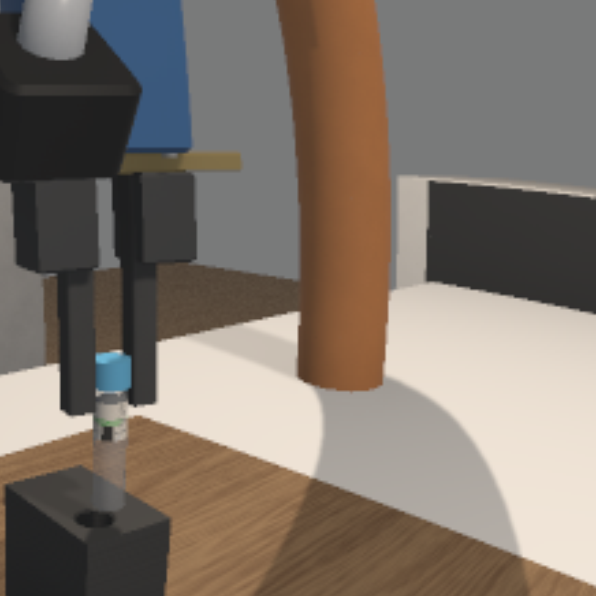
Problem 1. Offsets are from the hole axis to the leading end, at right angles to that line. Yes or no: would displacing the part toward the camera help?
No
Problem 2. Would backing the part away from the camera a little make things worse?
No
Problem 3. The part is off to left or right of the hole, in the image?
Right
